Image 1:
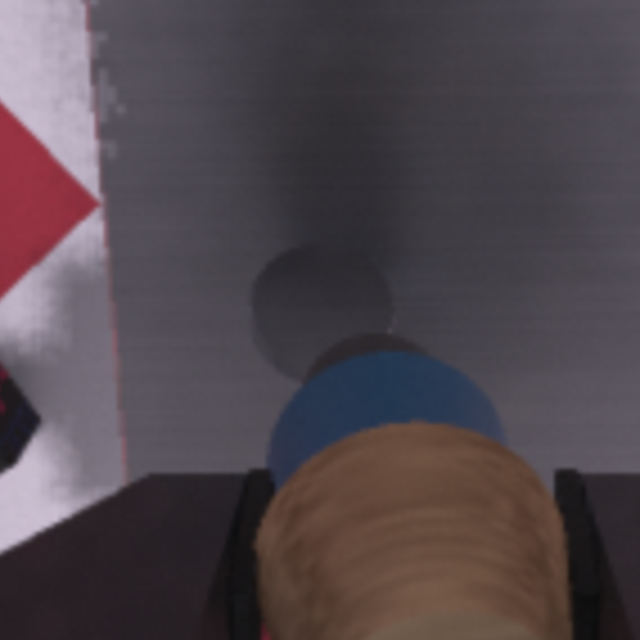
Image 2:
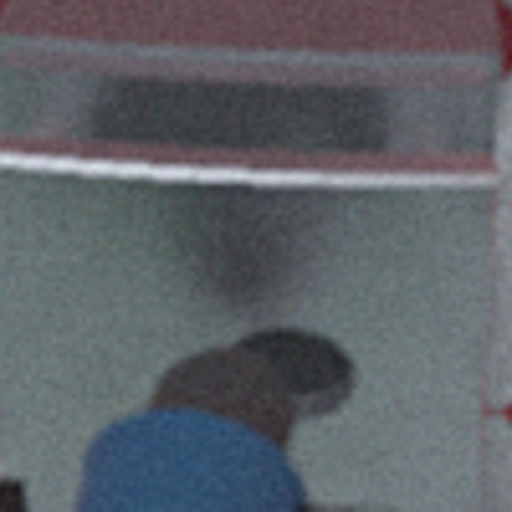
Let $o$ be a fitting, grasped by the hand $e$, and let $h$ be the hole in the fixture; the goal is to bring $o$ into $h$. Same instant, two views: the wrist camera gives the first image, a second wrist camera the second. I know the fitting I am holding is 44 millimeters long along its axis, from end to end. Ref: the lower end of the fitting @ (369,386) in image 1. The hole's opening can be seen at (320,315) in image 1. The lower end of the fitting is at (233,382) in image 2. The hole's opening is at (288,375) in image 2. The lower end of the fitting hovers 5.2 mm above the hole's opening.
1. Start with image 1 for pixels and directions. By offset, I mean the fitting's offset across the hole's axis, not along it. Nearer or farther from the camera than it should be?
farther
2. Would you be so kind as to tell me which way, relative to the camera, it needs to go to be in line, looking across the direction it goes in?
Toward the camera
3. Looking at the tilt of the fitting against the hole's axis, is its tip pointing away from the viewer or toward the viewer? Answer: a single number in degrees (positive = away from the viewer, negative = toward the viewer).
-3
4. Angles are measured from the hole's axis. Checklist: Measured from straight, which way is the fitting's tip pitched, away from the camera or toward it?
The tip is pitched 3° toward the camera.
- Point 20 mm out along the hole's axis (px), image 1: (304,406)
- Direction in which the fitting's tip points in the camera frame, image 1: [-0.11, -0.45, 0.89]
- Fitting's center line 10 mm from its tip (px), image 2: (204,463)
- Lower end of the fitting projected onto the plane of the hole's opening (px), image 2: (239,339)
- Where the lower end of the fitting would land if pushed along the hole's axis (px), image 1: (371,363)
